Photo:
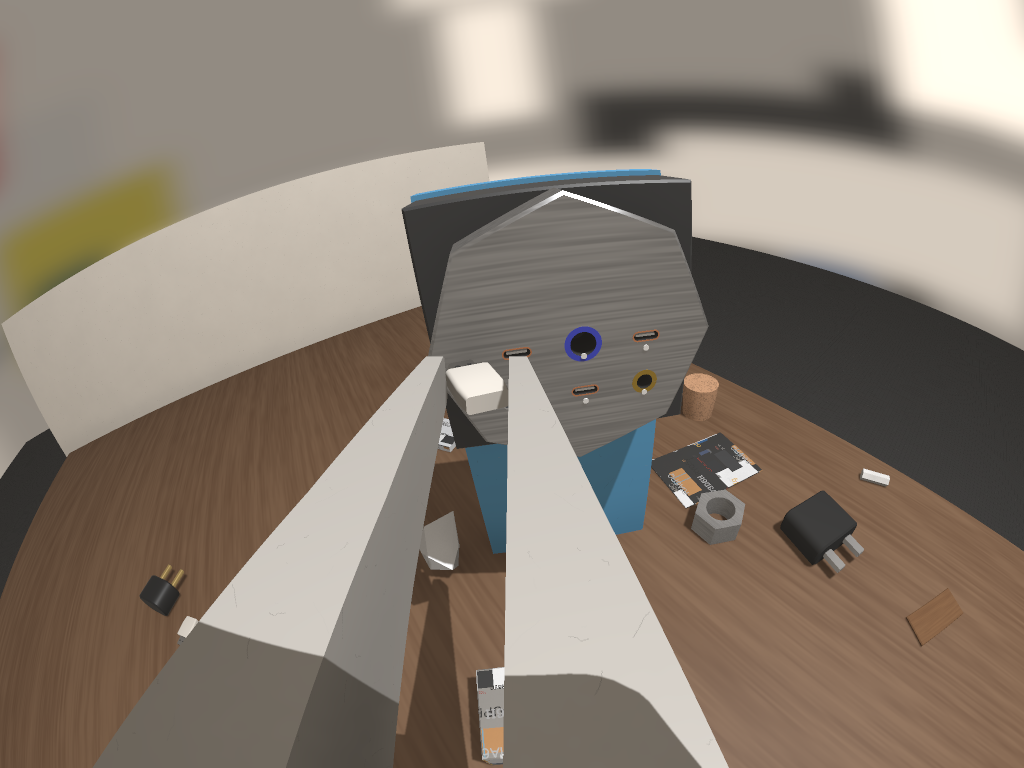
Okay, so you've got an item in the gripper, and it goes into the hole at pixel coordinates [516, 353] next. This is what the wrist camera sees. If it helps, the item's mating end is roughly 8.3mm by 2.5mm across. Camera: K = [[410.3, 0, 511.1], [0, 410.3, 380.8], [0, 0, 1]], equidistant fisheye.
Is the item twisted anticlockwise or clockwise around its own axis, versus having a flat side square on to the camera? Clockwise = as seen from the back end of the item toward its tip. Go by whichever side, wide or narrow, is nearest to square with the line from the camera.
Clockwise

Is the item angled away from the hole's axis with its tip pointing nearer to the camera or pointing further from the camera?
Further

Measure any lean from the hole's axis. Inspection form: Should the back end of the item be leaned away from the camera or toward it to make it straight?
The back end should be leaned 2.0° away from the camera.

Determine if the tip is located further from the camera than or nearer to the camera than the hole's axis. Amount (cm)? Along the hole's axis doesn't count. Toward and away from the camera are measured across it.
Further, 0.15 cm

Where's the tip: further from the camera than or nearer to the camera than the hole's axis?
Further

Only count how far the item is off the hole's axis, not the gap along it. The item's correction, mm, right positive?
17.6 mm

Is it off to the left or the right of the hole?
left

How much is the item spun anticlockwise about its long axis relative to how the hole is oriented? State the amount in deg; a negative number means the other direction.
-7.2

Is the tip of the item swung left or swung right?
It's swung left.

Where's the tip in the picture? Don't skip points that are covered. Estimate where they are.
[460, 364]

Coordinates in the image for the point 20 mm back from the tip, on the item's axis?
[482, 394]

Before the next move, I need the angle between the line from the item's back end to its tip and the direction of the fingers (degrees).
23.4°

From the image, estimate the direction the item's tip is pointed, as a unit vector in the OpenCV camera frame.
[-0.40, -0.43, 0.81]

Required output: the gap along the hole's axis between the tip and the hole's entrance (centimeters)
0.32 cm

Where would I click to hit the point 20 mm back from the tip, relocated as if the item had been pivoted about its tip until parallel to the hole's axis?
[457, 399]

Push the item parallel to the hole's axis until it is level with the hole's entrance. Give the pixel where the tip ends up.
[461, 359]
